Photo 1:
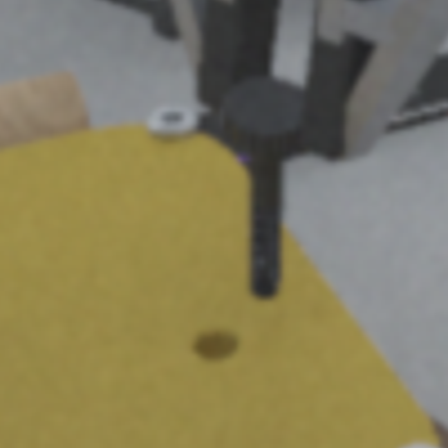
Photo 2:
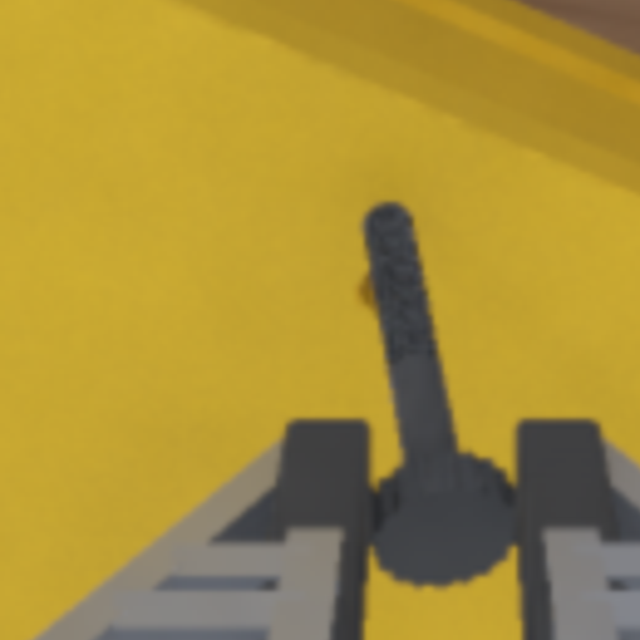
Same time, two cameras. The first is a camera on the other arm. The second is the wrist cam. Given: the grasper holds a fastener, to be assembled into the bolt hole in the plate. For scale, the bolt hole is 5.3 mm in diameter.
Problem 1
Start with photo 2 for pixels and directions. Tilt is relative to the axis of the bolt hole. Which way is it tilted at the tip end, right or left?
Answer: left

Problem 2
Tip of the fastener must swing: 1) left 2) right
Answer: 2

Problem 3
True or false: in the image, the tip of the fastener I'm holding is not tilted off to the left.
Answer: False

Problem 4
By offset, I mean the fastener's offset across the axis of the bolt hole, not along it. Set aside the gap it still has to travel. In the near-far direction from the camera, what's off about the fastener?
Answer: It's too near the camera.

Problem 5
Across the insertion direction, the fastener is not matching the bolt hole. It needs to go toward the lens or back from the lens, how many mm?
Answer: Back from the lens, 9.1 mm.

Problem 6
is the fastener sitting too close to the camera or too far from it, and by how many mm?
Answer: too close to the camera, 9.1 mm

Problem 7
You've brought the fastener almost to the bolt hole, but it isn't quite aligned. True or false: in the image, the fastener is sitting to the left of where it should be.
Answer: True

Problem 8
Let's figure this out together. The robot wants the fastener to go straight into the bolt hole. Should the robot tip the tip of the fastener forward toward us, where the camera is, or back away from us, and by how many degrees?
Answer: Back away from us, 6 degrees.

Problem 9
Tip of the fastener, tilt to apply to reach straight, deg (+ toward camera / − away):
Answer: -6°
